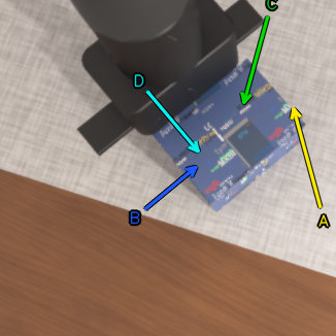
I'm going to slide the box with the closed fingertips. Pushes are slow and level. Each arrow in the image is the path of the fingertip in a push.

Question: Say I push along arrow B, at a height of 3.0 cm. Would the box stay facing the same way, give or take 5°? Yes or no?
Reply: Yes
